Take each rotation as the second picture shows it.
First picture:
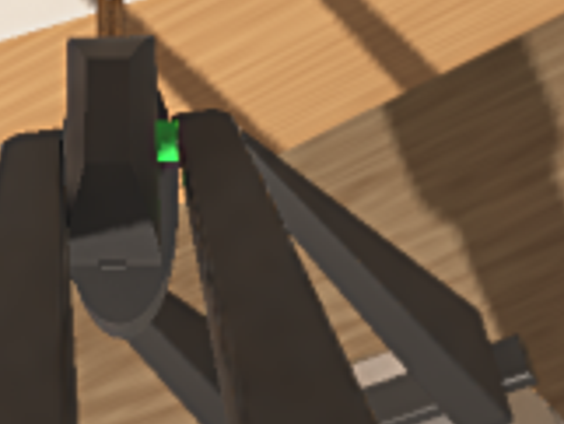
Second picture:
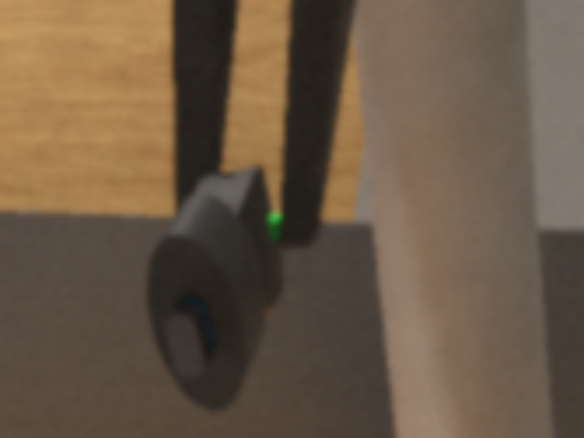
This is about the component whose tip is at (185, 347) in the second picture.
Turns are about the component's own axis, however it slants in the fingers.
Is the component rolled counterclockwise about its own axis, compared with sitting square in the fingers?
yes

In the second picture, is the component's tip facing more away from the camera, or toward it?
toward
